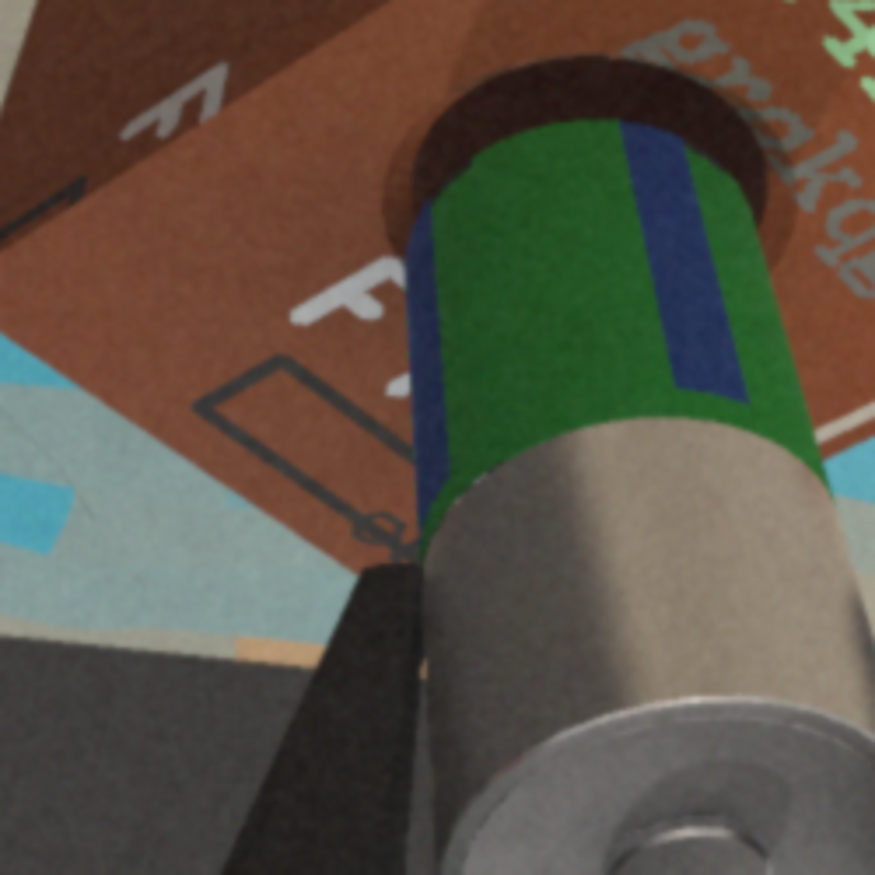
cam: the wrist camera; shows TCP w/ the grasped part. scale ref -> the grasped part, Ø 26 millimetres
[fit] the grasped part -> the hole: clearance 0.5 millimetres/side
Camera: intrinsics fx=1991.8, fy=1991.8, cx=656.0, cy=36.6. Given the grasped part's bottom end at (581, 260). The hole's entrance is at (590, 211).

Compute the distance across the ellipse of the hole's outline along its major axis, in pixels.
361 px

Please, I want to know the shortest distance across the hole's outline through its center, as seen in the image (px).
258 px

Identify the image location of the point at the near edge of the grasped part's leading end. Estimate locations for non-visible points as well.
(578, 117)

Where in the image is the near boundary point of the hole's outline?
(589, 74)

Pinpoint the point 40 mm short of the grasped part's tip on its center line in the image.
(657, 708)

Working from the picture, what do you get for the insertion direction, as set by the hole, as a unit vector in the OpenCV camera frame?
[-0.03, -0.64, 0.77]

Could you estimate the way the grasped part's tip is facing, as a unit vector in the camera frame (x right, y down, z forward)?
[-0.14, -0.55, 0.83]

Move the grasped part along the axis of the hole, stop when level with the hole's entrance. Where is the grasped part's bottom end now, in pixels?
(581, 225)

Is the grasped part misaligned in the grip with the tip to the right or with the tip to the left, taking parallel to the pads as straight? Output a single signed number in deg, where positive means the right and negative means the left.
-8

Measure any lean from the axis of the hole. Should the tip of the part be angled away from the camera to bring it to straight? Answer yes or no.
no

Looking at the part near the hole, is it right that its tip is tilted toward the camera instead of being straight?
No

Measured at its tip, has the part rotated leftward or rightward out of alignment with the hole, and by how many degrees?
Leftward, 6°

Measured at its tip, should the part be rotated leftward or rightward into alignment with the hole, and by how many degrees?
Rightward, 6°

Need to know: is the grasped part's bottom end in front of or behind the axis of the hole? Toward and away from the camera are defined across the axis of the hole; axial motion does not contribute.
behind

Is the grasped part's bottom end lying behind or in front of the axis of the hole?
behind
